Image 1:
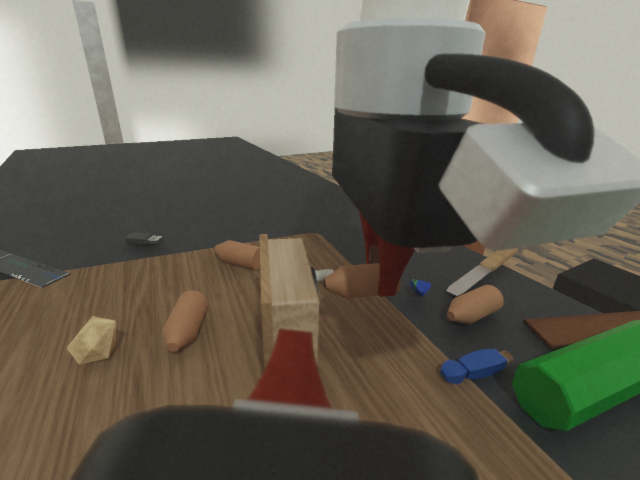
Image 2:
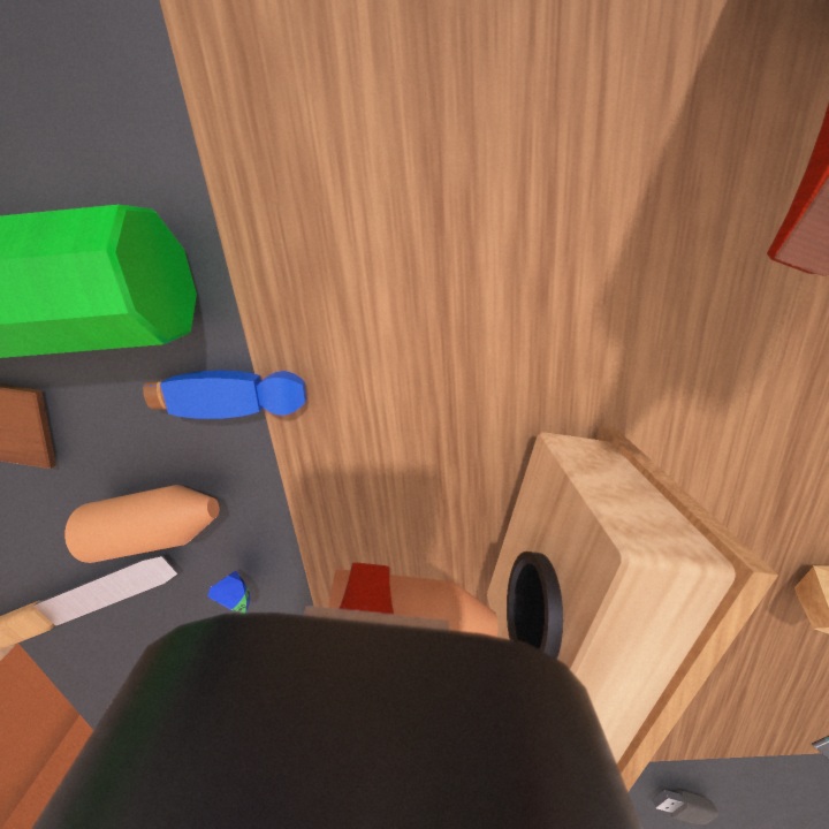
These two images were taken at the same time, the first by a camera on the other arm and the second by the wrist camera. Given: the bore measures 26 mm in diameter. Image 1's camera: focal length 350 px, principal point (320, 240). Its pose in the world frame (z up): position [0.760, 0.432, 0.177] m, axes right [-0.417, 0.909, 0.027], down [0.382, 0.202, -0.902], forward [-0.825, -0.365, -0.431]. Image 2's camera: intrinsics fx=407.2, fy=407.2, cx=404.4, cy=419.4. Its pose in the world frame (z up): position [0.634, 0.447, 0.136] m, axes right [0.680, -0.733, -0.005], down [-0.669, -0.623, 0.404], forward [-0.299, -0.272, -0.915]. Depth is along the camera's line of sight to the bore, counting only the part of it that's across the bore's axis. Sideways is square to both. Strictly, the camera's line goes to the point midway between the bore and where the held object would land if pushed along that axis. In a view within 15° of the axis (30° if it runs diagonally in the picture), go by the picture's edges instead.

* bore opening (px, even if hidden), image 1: (314, 291)
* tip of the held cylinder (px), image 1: (324, 283)
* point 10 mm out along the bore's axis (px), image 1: (329, 290)
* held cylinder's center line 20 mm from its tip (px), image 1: (353, 281)
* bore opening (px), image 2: (524, 608)
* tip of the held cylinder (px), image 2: (494, 625)
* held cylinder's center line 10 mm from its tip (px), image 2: (462, 622)
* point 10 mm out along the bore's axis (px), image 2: (492, 604)
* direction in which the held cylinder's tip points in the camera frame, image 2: [0.99, 0.13, 0.06]
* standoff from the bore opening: 8.1 mm
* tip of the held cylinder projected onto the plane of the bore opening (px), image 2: (520, 628)
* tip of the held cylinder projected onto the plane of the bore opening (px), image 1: (312, 284)
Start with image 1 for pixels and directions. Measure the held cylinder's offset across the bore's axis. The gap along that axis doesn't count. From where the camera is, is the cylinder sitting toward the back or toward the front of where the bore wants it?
back
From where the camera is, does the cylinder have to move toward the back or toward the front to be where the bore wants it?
front
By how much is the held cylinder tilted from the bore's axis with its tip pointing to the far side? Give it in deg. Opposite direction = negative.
-0.4
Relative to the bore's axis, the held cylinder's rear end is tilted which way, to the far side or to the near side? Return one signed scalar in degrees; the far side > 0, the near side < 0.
0.4
